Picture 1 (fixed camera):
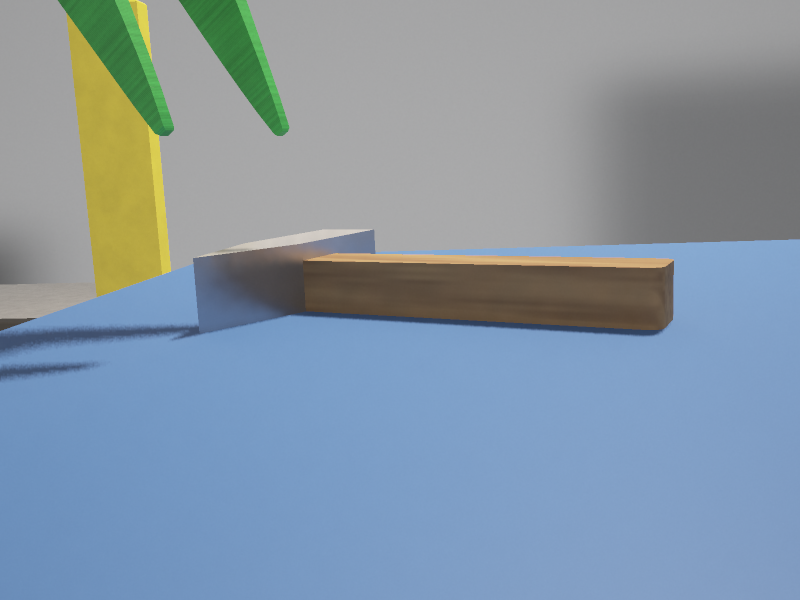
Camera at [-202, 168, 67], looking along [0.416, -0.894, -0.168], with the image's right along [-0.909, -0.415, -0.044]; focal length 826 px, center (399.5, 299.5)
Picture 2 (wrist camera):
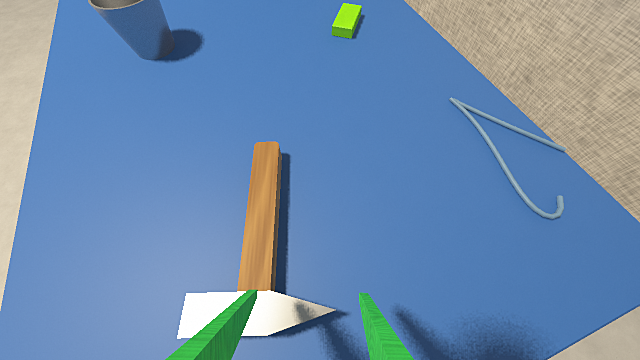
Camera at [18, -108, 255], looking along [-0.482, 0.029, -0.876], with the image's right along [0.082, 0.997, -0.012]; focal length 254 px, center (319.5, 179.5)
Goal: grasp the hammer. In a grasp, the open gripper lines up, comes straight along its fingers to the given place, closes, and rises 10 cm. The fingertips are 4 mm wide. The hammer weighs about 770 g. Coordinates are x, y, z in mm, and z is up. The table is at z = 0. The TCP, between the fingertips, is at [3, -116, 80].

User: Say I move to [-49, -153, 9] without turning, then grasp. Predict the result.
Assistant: It swings in the fingers, since they grip too far from its center of mass.

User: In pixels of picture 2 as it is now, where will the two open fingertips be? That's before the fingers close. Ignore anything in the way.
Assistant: [237, 245] and [303, 246]
